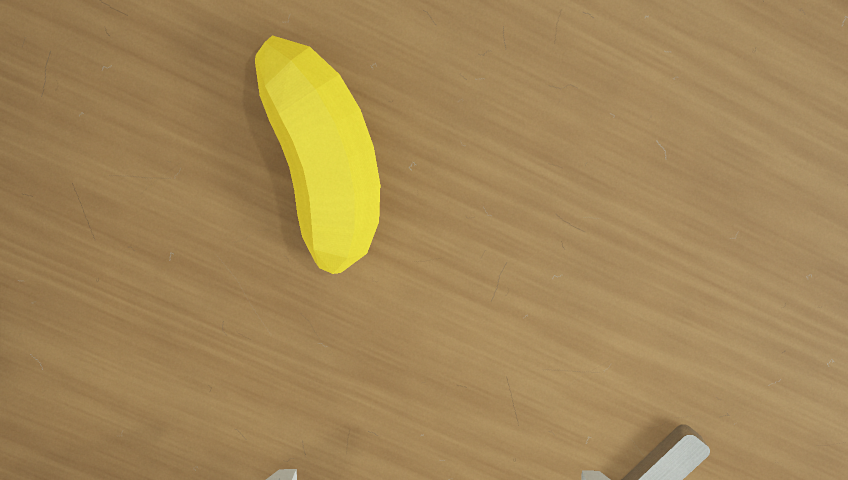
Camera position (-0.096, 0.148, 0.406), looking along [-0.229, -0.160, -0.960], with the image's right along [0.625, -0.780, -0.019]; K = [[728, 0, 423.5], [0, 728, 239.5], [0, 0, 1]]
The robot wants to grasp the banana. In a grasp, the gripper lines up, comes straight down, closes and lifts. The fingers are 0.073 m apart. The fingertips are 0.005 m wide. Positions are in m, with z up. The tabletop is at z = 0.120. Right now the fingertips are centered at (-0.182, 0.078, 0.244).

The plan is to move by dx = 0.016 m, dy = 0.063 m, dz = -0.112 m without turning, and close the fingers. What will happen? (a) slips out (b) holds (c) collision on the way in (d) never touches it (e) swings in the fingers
b

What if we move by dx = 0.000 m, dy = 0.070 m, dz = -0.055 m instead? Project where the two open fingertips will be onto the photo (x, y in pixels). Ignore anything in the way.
(150, 250) and (382, 249)

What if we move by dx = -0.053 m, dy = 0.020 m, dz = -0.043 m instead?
(178, 474) and (401, 475)
